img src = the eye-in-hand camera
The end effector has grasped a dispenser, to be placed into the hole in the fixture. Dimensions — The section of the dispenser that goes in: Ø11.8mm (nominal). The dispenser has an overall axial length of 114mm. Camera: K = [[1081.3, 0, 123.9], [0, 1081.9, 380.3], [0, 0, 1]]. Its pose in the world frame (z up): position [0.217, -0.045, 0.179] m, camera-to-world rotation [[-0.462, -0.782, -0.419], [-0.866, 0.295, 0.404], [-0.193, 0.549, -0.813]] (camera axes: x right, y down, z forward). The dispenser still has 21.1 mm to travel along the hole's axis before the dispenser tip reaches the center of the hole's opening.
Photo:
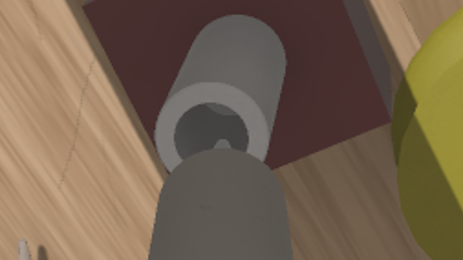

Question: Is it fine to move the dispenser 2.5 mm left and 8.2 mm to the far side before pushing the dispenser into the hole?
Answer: No. Swing the dispenser's back end 5° left and 7° to the far side, pivoting on its tip. Then make that move, and push it straight in.
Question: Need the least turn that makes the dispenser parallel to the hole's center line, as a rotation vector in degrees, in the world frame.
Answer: [-8, -2, 0]
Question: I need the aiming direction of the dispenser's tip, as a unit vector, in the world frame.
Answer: [-0.03, 0.14, -0.99]
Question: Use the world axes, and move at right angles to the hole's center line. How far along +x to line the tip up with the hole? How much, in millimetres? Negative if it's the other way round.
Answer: -4.3
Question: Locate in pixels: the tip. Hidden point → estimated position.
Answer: (222, 145)
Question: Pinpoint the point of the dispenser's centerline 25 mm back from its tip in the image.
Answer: (221, 188)
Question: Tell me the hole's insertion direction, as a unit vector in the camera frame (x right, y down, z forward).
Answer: [0.19, -0.55, 0.81]
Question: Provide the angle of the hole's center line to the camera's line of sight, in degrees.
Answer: 22
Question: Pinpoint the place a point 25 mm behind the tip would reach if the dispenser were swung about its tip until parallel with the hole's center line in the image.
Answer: (204, 201)
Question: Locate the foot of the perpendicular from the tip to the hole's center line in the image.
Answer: (196, 180)
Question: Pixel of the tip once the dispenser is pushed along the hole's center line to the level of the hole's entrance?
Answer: (235, 105)
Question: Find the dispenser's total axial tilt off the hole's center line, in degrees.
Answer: 8
